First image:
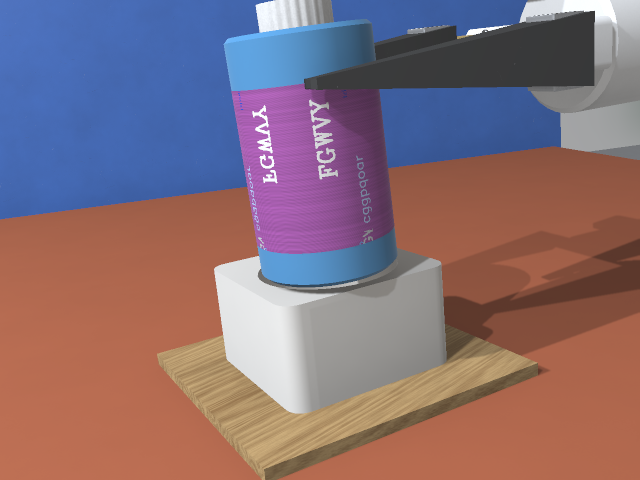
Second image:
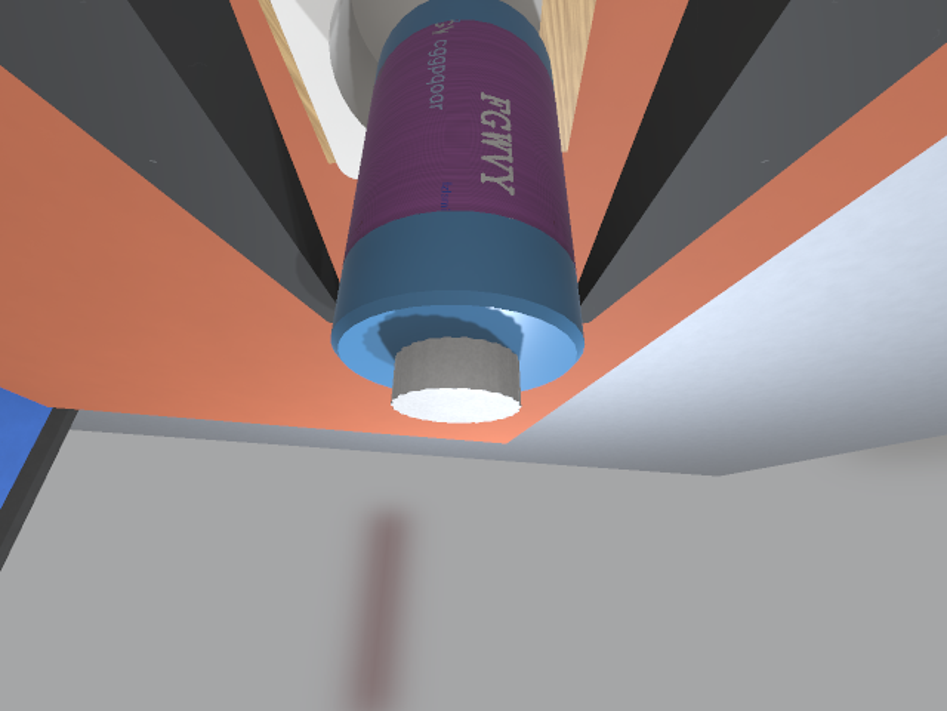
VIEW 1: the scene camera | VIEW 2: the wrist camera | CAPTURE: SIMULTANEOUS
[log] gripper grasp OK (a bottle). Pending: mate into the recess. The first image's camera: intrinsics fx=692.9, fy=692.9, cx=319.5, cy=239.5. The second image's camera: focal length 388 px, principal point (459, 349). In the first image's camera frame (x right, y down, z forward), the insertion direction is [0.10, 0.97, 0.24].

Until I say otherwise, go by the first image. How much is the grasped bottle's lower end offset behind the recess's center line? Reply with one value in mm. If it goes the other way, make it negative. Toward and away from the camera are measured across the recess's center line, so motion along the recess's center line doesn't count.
-14.9
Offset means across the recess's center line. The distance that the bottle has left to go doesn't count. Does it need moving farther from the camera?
Yes.
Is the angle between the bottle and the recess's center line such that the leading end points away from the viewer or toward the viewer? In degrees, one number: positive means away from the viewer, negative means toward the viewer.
1.5
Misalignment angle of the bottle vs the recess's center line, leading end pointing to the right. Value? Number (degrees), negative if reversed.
2.3
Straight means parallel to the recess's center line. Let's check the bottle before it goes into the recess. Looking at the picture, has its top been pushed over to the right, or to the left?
Left
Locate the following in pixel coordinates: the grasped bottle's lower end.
(329, 264)
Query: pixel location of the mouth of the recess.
(327, 266)
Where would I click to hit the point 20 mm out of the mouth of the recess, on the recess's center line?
(323, 227)
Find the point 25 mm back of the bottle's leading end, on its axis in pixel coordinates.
(322, 213)
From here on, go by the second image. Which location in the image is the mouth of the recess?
(426, 73)
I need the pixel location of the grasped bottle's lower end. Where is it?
(464, 96)
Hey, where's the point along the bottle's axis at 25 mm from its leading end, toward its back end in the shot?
(462, 143)
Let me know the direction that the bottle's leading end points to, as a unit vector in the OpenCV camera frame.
[0.02, -0.91, 0.41]
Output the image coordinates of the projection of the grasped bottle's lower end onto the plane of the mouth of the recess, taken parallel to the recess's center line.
(464, 88)
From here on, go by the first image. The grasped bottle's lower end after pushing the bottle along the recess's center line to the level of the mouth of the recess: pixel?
(330, 275)
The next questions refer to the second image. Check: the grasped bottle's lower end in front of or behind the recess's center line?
Behind
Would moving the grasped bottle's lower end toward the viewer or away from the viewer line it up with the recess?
Toward
